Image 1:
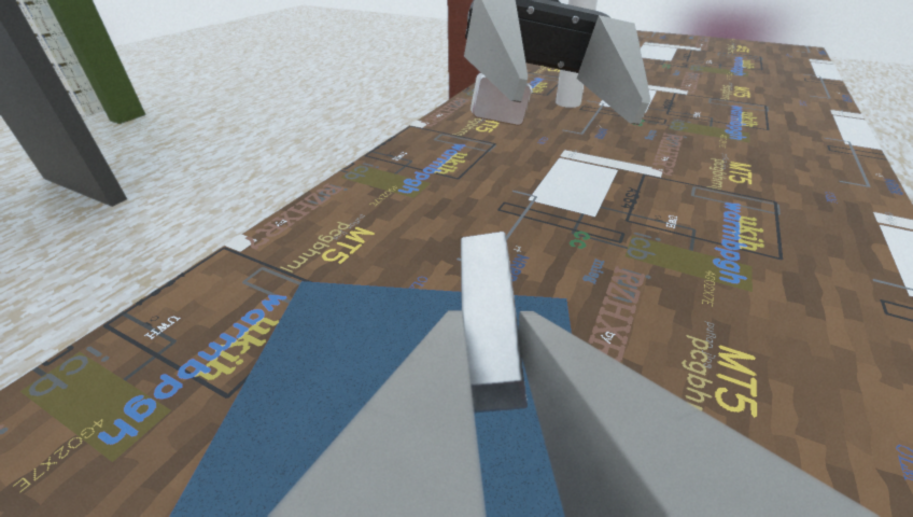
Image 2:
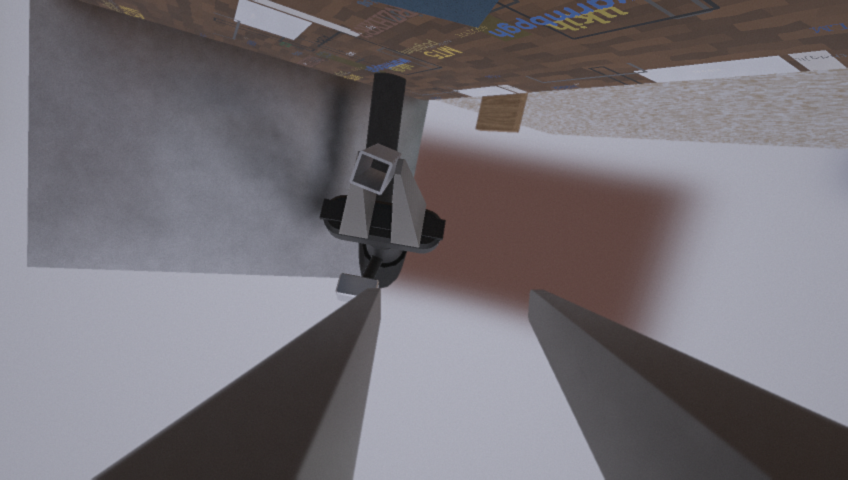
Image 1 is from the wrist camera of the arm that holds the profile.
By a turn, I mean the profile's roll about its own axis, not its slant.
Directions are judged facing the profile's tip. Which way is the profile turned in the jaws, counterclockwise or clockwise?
Clockwise
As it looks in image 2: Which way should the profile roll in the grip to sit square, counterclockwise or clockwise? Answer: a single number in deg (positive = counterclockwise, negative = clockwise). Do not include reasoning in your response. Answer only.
12
